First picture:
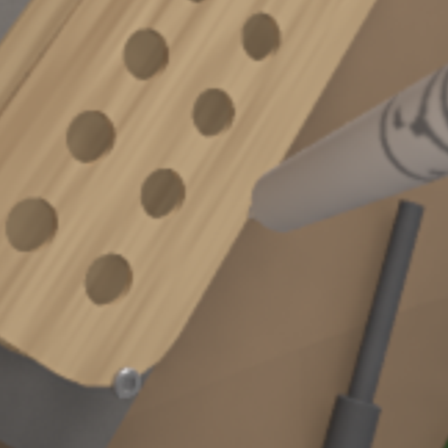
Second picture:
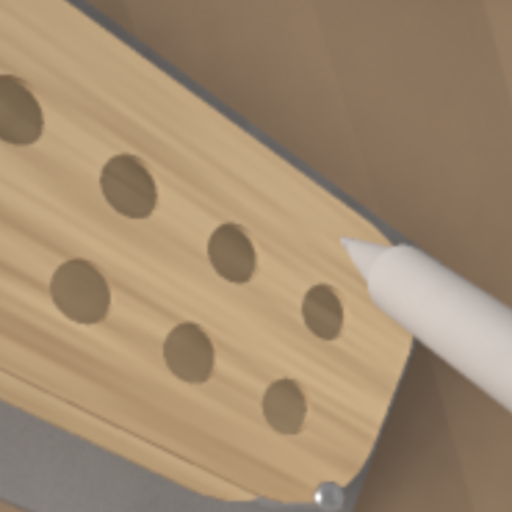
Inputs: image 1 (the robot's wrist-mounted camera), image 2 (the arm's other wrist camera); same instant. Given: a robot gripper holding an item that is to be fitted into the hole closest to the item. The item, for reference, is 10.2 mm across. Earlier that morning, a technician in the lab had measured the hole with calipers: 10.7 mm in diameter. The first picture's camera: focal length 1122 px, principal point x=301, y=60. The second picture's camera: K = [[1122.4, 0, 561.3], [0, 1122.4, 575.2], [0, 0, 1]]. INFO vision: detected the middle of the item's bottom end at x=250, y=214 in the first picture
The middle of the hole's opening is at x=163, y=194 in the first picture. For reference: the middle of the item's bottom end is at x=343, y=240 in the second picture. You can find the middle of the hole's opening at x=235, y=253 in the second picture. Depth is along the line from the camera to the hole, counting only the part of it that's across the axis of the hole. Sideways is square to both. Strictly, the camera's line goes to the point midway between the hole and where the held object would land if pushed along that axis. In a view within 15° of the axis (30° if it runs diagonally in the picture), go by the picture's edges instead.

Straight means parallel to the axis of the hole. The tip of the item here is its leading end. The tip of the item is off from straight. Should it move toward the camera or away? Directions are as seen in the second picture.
toward

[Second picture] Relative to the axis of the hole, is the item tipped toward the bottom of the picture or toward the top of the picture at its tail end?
down
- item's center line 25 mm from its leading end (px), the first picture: x=284, y=198
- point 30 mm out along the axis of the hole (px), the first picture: x=245, y=209
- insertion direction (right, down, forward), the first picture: [-0.61, 0.00, 0.79]
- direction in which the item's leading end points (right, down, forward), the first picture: [-0.26, 0.23, 0.94]
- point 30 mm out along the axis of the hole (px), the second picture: x=319, y=225
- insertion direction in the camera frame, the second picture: [-0.67, -0.06, 0.74]
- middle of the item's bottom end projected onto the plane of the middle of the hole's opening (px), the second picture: x=239, y=271
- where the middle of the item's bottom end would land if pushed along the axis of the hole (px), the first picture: x=149, y=195

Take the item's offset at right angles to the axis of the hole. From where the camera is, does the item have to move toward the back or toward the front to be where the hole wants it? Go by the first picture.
back
